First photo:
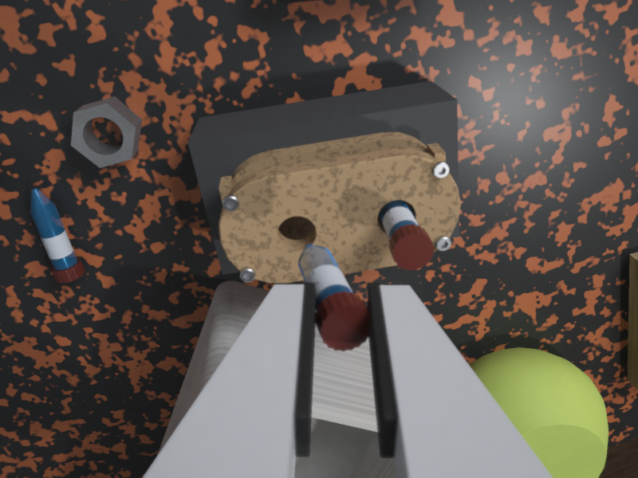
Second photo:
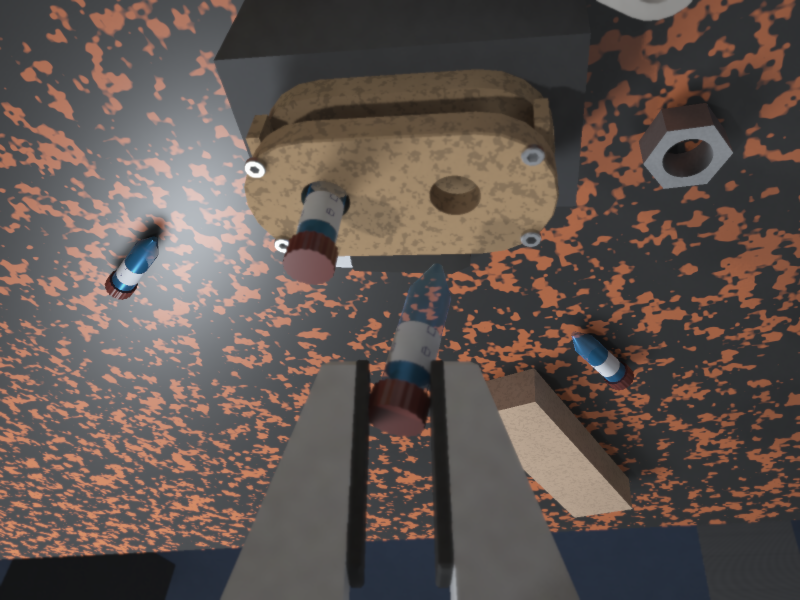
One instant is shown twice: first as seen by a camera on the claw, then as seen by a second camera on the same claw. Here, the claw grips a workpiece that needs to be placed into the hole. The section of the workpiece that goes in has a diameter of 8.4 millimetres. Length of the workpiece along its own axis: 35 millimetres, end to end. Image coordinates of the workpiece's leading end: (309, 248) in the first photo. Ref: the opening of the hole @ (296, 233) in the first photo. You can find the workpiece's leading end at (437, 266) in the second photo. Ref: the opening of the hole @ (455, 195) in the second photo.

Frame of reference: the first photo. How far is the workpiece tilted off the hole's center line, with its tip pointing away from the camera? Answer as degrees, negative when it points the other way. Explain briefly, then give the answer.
Tip at (309, 248)
30 mm back along its center line: (339, 313)
If it were straight, that would be at (318, 319)
The difference has a component of 2.5 px closer to the camera
At about 4.12 px/mm, that's 2.5 / 4.12 = 0.6 mm
Its back end leans asin(0.6 / 30) = 1° that way, so its tip points farther from the camera
So: 1

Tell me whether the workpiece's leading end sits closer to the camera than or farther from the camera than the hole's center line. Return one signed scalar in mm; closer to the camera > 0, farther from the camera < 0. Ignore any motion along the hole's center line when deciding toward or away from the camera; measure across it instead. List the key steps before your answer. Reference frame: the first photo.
The first photo: tip at (309, 248), hole at (296, 233)
The second photo: tip at (437, 266), hole at (455, 195)
Let g be the gap along the axis, d the offset away from the first photo's camera, and s the offset to the right in the first photo
s ≈ 2.8 mm
In the first photo it looks 3.8 mm out along the axis: 0.45 g + 0.89 d - 0.02 s = 3.8
In the second photo it looks 14.3 mm out along the axis: 0.66 g - 0.75 d + 0.05 s = 14.3
Solving: g = 16.8 mm, d = -4.1 mm
So: 4.1

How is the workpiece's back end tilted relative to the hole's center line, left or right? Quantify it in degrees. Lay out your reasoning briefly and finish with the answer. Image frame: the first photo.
Tip at (309, 248)
30 mm back along its center line: (339, 313)
If it were straight, that would be at (318, 319)
The difference has a component of 21.8 px right
At about 5.03 px/mm, that's 21.8 / 5.03 = 4.3 mm
Its back end leans asin(4.3 / 30) = 8° that way, so its tip points left
So: 8 degrees right
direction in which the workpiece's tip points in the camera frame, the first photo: [-0.22, -0.42, 0.88]
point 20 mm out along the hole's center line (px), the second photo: (450, 265)
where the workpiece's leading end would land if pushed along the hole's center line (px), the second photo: (442, 210)
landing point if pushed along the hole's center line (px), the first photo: (305, 219)

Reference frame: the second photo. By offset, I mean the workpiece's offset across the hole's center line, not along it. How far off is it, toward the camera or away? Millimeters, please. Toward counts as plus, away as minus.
-4.3 mm

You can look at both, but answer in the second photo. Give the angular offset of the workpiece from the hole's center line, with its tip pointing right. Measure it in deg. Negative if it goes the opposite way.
8

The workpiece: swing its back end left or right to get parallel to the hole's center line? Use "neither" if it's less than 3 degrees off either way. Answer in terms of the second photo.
right
